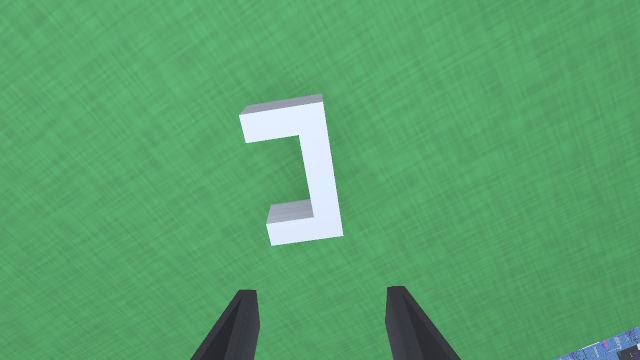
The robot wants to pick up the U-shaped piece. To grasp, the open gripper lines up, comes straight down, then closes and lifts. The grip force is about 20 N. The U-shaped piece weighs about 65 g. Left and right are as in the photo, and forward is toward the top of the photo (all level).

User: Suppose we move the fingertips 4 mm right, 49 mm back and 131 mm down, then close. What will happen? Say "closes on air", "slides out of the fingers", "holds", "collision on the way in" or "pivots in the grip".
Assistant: collision on the way in
